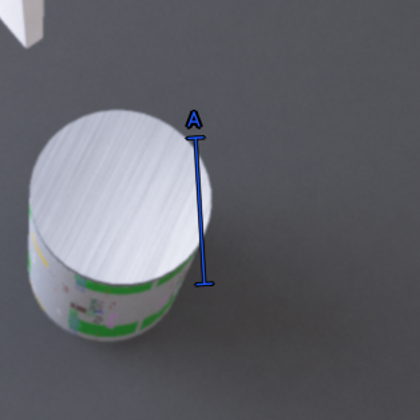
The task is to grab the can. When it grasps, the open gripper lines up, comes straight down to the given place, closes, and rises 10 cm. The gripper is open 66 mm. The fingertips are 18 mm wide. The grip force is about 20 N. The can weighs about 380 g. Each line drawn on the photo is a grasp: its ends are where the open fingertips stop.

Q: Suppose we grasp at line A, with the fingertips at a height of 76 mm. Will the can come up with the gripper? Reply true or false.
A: false
